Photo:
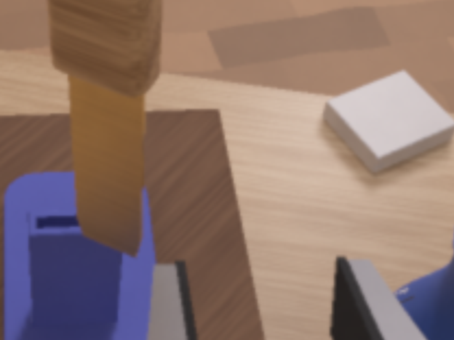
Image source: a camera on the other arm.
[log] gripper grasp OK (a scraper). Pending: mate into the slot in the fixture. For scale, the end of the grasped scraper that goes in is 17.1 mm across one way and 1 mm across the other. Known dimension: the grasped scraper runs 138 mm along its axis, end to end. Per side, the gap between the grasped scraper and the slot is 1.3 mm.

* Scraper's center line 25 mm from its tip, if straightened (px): (113, 181)
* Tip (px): (109, 246)
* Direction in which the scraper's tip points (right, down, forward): [0.00, 0.67, 0.74]

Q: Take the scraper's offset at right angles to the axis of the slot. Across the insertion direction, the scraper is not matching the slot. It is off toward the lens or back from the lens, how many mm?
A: Toward the lens, 8 mm.

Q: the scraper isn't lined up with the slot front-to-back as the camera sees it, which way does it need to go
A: back, away from the camera

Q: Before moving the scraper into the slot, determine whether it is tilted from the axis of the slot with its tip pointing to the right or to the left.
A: Right
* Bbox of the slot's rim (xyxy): [35, 213, 115, 228]

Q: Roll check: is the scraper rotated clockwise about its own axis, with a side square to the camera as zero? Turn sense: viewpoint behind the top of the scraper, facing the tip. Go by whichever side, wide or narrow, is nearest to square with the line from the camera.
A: Yes

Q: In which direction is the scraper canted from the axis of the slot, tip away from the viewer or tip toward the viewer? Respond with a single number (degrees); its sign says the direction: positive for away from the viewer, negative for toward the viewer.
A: 0
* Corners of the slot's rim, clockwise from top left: (35, 216), (114, 213), (115, 225), (35, 228)
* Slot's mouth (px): (75, 221)
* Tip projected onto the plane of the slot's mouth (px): (109, 248)

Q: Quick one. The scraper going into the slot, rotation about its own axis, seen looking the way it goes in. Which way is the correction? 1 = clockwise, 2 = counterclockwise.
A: 2

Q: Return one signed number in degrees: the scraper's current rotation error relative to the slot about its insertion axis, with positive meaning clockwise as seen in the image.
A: 32
